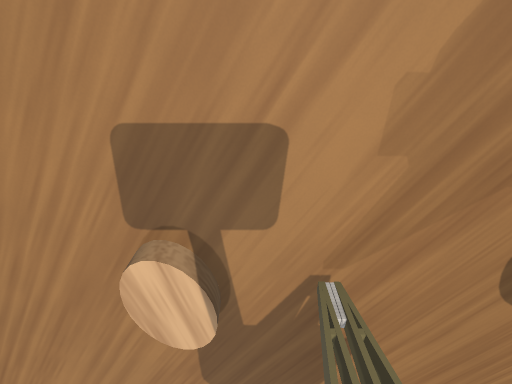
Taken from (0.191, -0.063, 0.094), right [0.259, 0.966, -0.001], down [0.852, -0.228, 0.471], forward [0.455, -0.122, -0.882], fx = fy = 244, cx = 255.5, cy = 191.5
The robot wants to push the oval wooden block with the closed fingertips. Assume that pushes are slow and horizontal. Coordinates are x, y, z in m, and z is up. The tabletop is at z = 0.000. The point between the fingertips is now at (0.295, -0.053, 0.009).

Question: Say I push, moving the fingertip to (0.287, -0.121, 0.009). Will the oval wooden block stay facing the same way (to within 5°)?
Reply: Yes
